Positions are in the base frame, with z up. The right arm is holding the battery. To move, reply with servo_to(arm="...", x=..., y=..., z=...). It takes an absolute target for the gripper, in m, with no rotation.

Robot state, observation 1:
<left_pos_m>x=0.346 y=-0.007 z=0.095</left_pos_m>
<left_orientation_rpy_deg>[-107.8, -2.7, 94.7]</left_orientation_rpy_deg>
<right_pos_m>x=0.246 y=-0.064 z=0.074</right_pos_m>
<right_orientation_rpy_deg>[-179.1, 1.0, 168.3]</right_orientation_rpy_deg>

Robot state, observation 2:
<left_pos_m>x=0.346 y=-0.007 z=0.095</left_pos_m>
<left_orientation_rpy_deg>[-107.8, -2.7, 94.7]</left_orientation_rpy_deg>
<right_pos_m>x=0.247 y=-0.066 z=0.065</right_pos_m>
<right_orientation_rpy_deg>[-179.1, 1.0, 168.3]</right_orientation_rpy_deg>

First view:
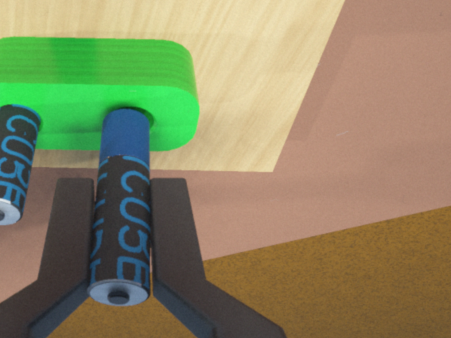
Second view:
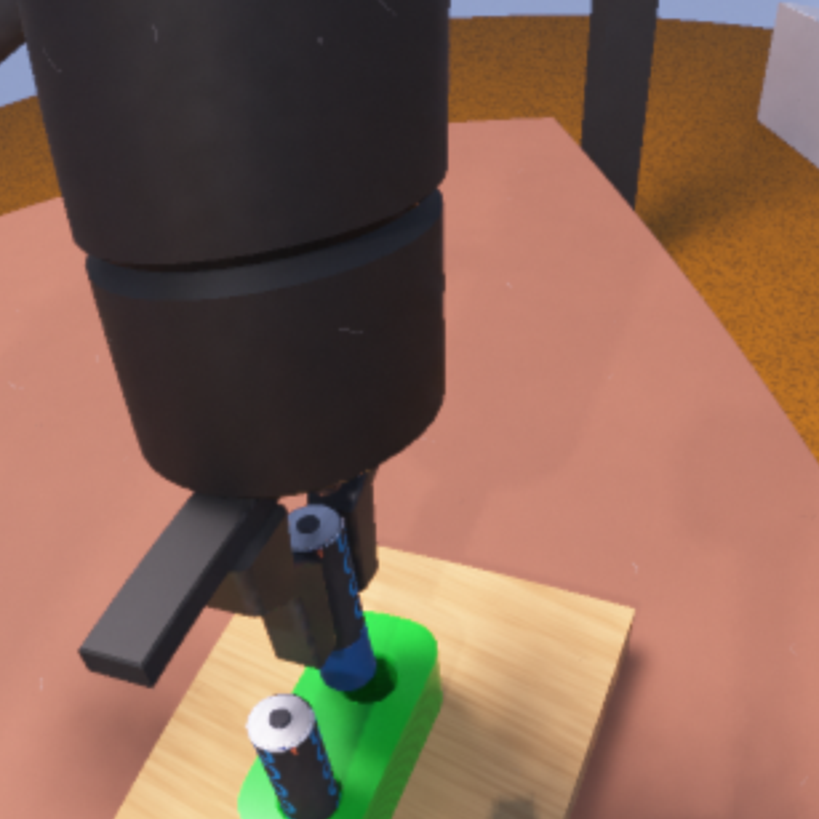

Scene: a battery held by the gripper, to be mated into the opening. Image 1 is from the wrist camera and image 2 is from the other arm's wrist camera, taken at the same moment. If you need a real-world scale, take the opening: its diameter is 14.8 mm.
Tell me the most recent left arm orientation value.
[-107.8, -2.7, 94.7]
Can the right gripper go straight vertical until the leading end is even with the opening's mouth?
servo_to(arm="right", x=0.247, y=-0.066, z=0.061)
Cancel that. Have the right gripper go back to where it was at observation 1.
servo_to(arm="right", x=0.246, y=-0.064, z=0.074)
